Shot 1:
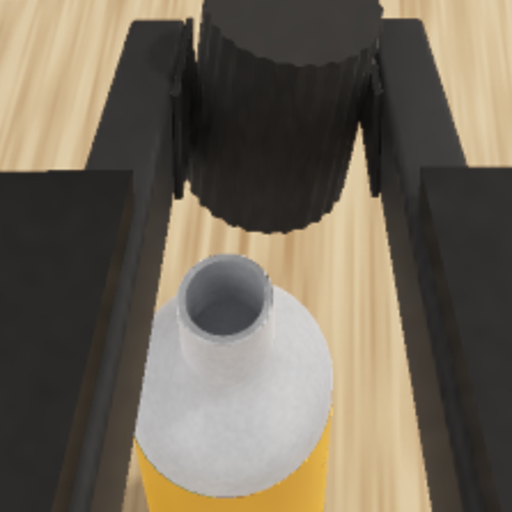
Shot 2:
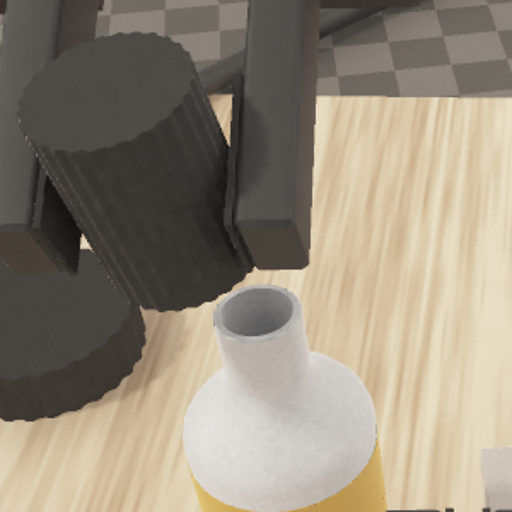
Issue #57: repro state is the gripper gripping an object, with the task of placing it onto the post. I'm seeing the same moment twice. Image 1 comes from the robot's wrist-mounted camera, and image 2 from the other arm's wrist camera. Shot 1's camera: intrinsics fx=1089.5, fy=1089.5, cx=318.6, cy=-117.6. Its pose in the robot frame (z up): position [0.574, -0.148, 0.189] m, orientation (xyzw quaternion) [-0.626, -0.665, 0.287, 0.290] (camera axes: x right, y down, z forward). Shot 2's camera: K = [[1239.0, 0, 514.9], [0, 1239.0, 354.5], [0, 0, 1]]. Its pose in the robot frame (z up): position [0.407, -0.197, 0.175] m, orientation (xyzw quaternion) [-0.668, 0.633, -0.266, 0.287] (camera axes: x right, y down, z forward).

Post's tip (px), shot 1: (225, 297)
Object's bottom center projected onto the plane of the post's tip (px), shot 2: (211, 350)
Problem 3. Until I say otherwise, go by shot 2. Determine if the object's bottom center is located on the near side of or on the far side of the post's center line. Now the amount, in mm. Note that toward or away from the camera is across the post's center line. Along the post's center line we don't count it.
5 mm to the near side
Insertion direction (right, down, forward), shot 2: [0.01, 0.72, 0.69]
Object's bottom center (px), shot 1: (265, 167)
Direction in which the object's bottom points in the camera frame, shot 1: [-0.15, 0.82, 0.55]
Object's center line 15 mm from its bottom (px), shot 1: (284, 62)
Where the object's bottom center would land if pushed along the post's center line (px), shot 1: (266, 241)
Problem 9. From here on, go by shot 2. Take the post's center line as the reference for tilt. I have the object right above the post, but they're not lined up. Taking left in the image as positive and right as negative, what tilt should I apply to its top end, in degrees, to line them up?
-9°
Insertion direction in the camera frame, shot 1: [-0.03, 0.74, 0.67]
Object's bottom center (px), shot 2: (187, 251)
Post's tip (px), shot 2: (256, 311)
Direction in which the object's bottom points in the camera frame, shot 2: [0.13, 0.61, 0.78]
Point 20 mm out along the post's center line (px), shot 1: (218, 195)
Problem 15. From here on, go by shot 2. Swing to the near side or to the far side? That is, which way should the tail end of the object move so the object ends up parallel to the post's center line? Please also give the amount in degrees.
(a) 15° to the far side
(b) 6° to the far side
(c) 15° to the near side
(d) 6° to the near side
b
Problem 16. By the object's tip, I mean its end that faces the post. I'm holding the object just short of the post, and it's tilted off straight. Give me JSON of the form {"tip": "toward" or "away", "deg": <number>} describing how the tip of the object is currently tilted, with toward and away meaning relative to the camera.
{"tip": "away", "deg": 6}
